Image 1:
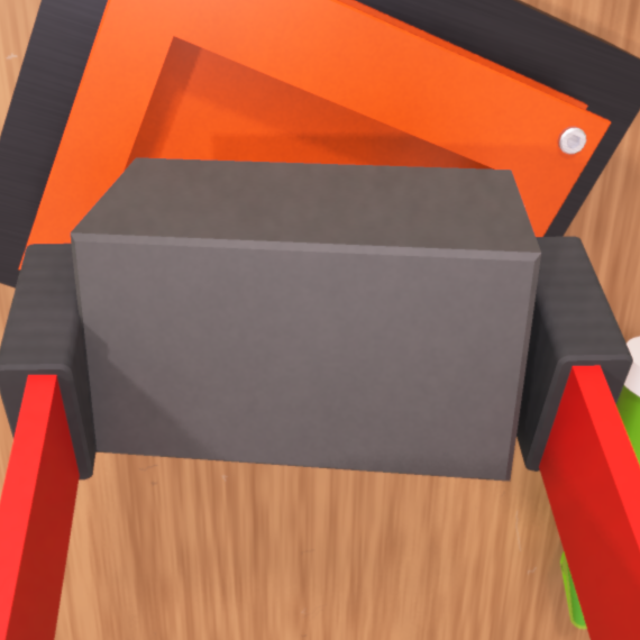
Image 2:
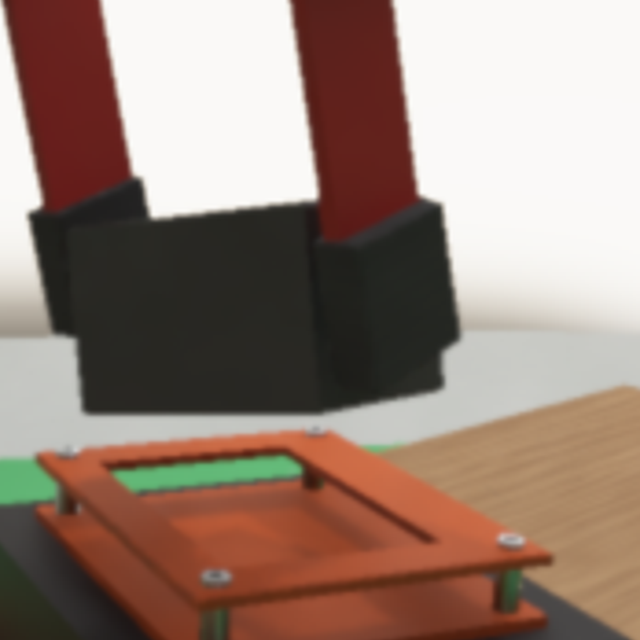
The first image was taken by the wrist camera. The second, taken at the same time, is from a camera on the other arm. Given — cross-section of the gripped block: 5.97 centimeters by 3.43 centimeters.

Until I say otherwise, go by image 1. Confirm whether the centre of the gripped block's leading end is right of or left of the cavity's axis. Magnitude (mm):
0.0 mm

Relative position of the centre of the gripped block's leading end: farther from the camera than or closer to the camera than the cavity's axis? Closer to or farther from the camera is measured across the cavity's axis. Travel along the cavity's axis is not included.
farther

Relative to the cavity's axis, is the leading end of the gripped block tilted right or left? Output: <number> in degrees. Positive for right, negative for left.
10

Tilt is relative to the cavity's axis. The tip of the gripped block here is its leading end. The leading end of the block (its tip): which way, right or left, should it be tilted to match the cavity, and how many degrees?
Left, 10°

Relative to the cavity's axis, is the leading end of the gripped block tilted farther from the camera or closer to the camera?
farther

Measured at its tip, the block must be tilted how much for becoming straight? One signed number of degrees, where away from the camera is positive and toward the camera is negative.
-4°

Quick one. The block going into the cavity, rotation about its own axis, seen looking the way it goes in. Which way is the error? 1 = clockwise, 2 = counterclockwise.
2
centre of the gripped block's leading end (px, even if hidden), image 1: [317, 261]
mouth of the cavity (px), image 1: [304, 211]
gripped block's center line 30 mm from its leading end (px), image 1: [300, 345]
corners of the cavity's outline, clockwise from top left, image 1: [173, 35], [513, 176], [411, 357], [95, 246]
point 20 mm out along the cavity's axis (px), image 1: [316, 256]
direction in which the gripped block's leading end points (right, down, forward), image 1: [0.13, -0.44, 0.89]
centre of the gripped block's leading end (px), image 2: [258, 403]
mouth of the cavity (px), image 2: [258, 499]
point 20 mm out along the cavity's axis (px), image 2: [262, 395]
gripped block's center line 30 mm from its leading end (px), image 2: [245, 239]
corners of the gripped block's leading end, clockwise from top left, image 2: [88, 416], [209, 394], [438, 392], [319, 415]
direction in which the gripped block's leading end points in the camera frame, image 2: [0.06, 0.98, 0.20]
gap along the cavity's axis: 18.7 mm
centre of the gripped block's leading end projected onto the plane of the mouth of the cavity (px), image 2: [255, 501]
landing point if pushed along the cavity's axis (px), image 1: [306, 219]

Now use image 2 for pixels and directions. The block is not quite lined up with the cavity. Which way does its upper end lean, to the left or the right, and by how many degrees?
To the left, 7°

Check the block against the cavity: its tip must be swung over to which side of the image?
Left

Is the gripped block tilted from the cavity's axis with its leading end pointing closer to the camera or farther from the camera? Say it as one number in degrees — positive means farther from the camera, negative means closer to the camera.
-9

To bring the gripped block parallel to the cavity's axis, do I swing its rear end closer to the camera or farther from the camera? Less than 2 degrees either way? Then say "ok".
closer
